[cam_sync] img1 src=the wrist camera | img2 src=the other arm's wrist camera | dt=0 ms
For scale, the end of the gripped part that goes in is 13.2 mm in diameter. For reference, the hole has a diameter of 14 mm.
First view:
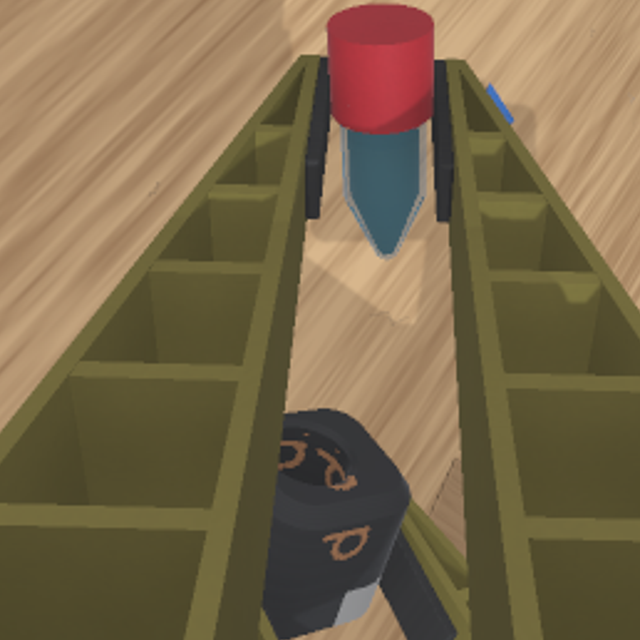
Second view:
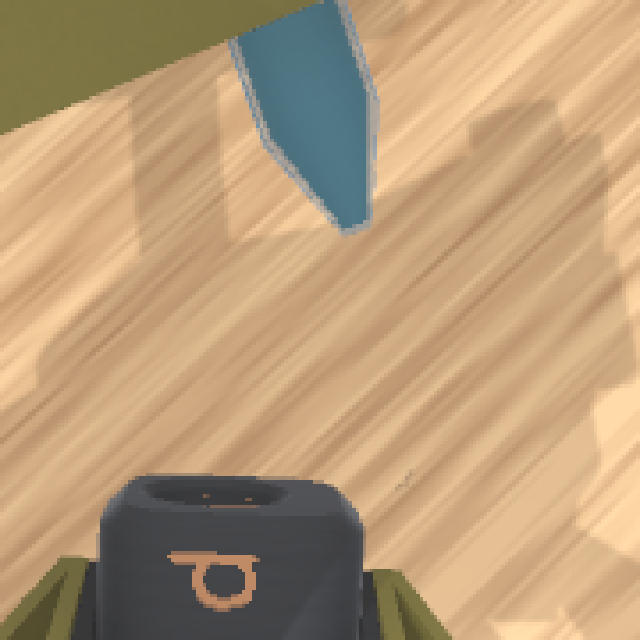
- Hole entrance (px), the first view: [309, 450]
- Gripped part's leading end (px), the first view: [386, 253]
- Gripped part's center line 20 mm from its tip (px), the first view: [383, 149]
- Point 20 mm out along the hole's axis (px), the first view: [348, 340]
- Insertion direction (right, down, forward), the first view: [-0.32, 0.91, 0.26]
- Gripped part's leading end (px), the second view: [357, 231]
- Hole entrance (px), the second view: [215, 491]
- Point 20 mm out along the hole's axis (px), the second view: [222, 297]
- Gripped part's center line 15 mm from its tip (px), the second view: [311, 96]
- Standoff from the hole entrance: 26.8 mm
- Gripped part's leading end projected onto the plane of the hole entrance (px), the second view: [343, 473]
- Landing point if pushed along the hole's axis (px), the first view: [338, 389]
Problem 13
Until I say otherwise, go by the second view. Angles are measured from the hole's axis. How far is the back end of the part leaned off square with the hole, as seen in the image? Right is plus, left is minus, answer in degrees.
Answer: -22°
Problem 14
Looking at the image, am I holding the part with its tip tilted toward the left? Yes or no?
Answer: No
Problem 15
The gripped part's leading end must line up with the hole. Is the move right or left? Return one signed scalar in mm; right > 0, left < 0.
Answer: -13.9
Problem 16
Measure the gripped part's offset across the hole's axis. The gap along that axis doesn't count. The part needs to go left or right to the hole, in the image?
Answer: Left
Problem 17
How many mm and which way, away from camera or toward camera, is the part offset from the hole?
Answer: 14.1 mm away from the camera.
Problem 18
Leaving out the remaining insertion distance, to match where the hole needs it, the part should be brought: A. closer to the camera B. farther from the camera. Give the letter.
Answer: A
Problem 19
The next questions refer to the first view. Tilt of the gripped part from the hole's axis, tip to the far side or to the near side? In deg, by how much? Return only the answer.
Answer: Far side, 15 degrees
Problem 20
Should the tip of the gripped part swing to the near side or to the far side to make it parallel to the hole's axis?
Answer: Near side
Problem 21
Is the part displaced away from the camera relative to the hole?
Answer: Yes
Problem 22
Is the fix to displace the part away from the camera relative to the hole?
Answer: No
